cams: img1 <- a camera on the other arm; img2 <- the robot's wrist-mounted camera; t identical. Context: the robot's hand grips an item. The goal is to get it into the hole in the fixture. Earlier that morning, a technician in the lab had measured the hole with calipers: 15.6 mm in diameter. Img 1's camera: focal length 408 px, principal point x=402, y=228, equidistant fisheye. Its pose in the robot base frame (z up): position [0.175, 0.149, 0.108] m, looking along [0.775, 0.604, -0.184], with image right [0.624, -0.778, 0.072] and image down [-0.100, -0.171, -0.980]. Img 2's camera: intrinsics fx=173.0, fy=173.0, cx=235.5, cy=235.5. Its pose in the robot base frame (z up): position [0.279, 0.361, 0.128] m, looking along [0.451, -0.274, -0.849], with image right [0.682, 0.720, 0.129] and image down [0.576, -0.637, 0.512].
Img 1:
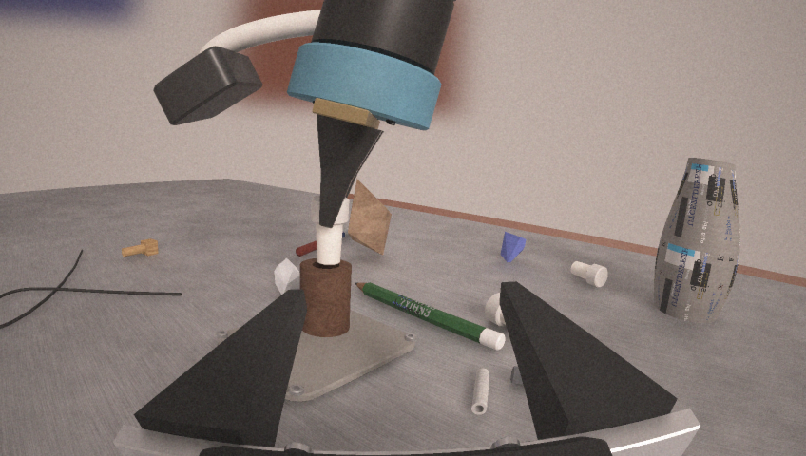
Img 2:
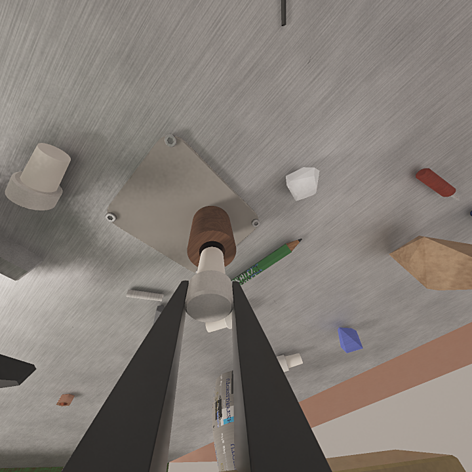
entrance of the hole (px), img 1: x=325, y=264
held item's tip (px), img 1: x=328, y=260
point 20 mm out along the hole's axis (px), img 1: x=327, y=230
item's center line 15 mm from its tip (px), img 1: x=329, y=235
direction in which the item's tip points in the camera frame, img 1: [-0.07, 0.97, 0.23]
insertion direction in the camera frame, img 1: [-0.07, 0.98, 0.18]
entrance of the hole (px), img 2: x=212, y=251
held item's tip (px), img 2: x=212, y=256
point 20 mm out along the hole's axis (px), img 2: x=212, y=275
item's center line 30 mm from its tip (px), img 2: x=210, y=297
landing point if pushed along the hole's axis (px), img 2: x=212, y=253
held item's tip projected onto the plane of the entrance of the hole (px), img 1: x=328, y=265

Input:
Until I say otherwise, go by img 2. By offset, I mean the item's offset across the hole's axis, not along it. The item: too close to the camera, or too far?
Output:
Too far

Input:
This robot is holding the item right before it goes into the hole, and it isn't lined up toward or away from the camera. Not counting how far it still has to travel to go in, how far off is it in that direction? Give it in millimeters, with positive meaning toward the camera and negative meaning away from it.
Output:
-1.4 mm
